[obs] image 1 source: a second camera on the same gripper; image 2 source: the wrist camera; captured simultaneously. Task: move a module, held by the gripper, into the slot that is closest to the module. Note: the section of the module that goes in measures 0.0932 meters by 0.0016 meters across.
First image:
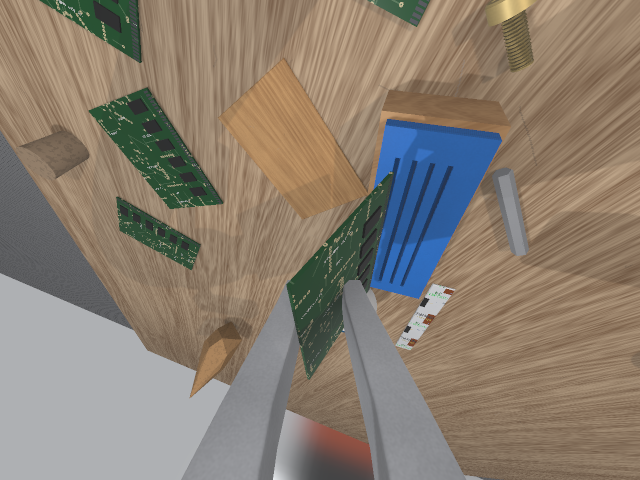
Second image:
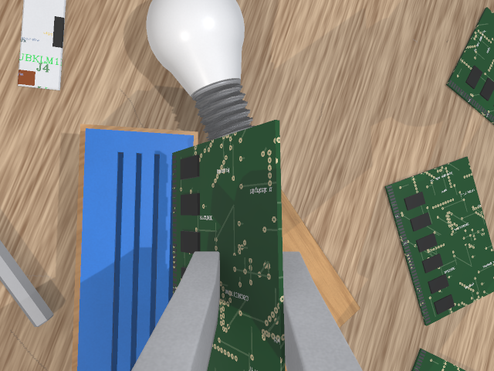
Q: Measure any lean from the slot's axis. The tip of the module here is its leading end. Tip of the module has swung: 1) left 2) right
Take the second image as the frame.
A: 1
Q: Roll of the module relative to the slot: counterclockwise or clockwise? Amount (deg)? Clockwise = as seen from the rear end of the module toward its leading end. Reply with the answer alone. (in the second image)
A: 1° counterclockwise
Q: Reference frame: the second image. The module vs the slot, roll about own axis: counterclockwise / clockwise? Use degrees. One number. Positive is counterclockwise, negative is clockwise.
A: 1
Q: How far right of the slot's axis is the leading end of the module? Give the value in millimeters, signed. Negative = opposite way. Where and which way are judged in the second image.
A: 0.0
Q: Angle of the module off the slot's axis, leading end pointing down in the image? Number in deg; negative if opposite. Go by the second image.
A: 2
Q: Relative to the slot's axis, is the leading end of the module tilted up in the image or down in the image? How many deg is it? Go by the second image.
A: 2° down
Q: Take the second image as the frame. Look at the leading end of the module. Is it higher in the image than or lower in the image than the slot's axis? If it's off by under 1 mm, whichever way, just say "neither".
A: neither
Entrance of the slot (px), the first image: (380, 231)
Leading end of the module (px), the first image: (377, 243)
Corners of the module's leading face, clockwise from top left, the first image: (389, 175), (393, 176), (370, 287), (367, 286)
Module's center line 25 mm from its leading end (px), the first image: (354, 275)
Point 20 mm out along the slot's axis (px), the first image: (375, 257)
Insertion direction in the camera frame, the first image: [0.28, -0.68, 0.67]
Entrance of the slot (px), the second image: (172, 261)
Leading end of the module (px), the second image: (174, 265)
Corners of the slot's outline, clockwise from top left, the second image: (172, 158), (177, 159), (172, 367), (167, 367)
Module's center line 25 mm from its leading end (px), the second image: (203, 273)
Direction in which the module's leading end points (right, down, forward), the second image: [-0.57, 0.06, 0.82]
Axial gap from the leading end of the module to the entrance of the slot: 9.8 mm
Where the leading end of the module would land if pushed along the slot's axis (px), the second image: (172, 261)
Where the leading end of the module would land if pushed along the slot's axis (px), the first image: (380, 231)
